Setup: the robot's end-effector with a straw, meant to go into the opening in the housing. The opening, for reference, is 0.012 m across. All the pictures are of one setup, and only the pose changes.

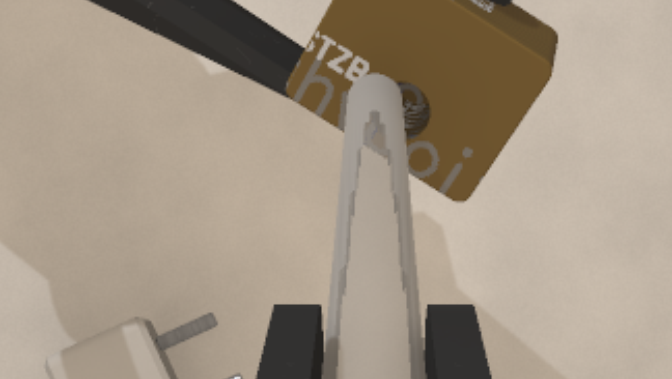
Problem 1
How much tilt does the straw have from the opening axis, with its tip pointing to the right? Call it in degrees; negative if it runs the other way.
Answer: -10

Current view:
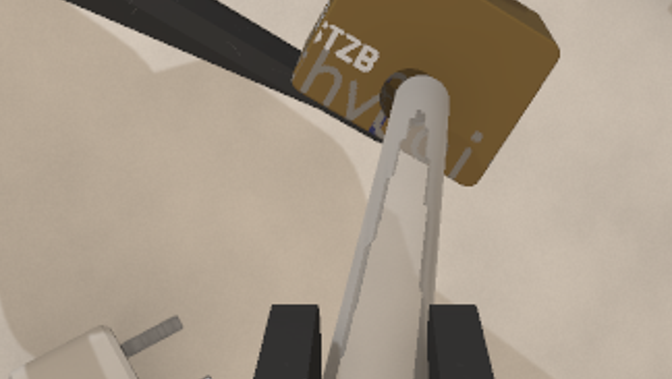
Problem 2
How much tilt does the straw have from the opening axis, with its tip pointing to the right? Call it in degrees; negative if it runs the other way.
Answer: +3

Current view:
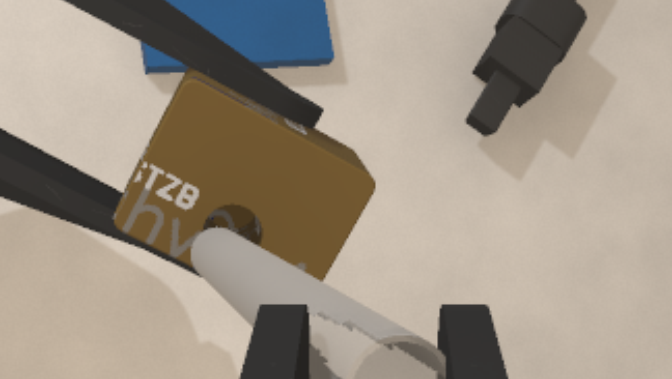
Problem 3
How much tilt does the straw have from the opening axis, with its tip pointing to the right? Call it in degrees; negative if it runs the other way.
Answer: -8

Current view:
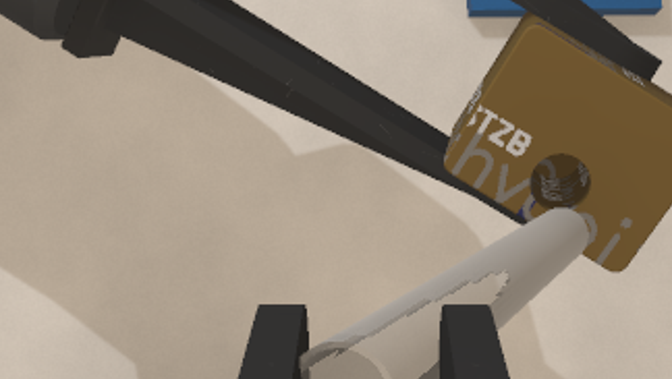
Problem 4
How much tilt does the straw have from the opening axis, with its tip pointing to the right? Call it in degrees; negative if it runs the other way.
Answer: +12

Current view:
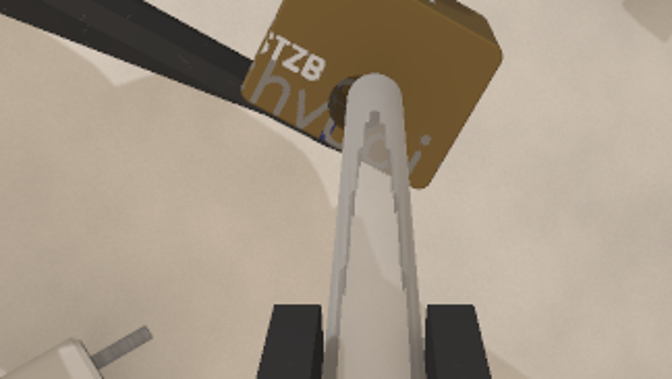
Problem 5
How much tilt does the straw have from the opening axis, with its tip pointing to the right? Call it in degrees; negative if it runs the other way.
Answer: 0

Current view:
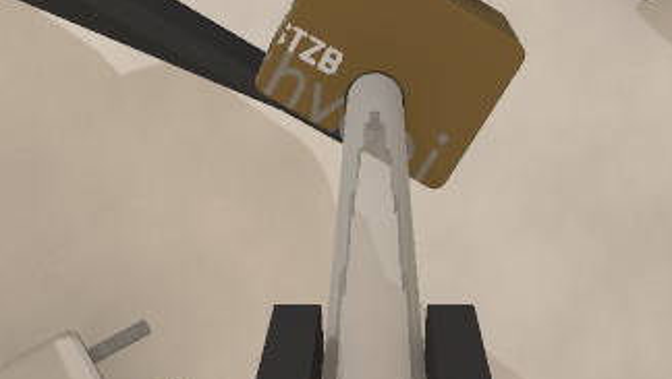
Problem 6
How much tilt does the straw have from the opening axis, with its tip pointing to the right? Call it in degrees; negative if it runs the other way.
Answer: 0
